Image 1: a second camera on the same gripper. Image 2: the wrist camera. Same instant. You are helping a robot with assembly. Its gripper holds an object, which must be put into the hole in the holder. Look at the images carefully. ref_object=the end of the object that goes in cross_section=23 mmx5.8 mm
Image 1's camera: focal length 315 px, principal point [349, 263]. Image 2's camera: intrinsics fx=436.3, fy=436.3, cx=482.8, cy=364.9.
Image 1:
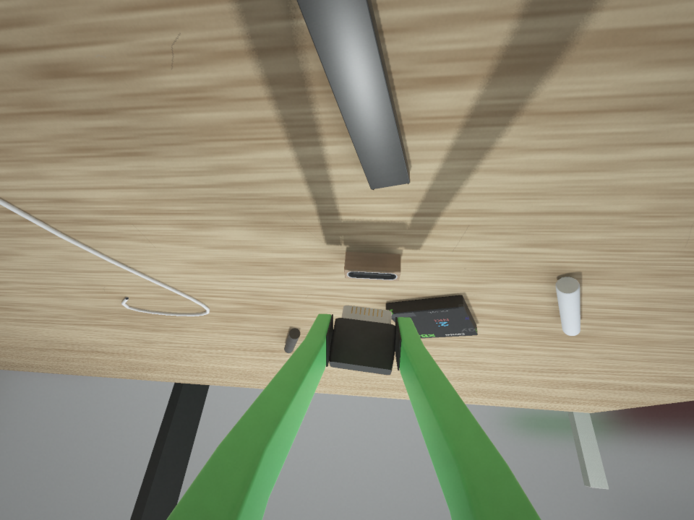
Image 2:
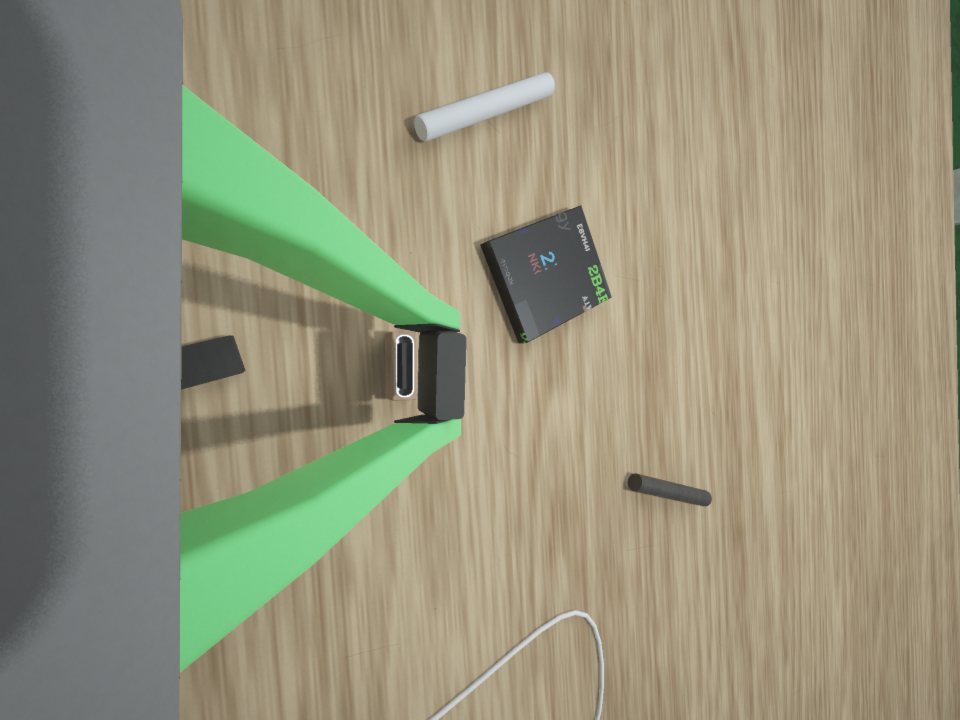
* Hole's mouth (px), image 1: [371, 275]
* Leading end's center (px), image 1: [367, 309]
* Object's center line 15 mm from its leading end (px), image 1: [363, 340]
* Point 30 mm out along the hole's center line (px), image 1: [369, 335]
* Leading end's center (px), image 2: [425, 369]
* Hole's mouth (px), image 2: [405, 366]
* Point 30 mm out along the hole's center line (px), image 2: [433, 366]
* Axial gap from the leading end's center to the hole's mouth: 17.2 mm
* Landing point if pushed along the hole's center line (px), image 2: [409, 369]
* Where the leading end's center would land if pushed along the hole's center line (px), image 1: [369, 277]
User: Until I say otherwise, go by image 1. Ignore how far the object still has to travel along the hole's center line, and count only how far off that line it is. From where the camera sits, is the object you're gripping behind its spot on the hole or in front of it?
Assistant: Behind
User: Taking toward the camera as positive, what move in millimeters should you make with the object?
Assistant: 2.0 mm
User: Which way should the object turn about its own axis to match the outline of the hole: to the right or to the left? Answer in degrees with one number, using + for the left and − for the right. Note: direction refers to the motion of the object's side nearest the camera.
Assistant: 1
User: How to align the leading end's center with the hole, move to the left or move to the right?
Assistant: Right
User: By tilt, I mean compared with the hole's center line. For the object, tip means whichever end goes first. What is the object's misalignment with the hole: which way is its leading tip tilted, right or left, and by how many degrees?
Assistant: Right, 4 degrees
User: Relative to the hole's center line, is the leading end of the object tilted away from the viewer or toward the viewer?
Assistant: Away
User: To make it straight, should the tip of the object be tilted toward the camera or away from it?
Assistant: The tip should be tilted 4° toward the camera.
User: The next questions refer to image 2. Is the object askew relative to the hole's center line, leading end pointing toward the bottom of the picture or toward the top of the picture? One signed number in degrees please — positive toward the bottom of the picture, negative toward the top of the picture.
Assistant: -4
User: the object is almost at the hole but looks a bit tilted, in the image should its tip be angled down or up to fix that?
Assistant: its tip should be angled down.
